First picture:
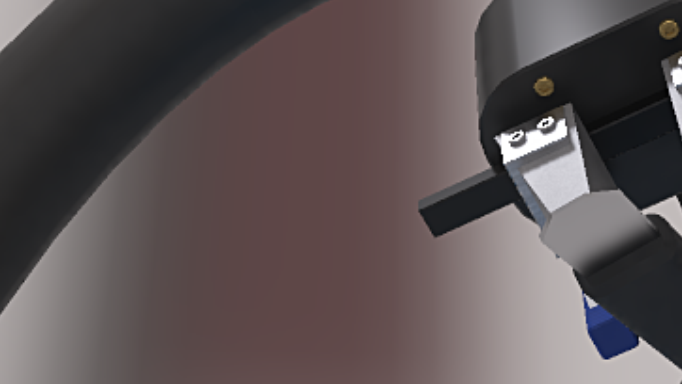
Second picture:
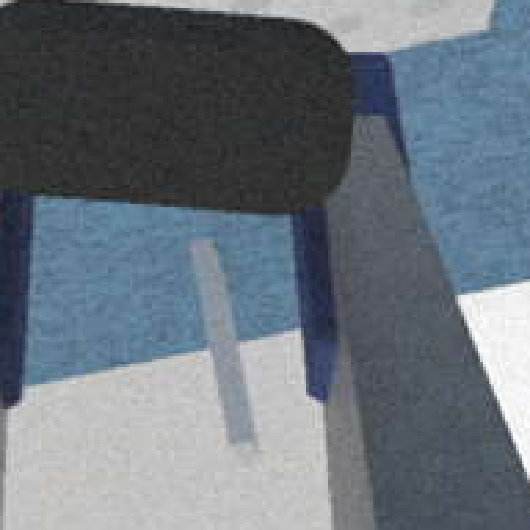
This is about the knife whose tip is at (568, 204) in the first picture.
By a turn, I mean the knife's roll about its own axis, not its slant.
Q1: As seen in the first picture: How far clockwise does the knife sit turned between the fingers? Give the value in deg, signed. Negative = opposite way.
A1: -6

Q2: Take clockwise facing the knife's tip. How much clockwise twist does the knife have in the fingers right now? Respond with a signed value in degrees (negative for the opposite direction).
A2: -6

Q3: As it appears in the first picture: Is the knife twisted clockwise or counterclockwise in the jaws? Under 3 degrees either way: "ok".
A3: Counterclockwise
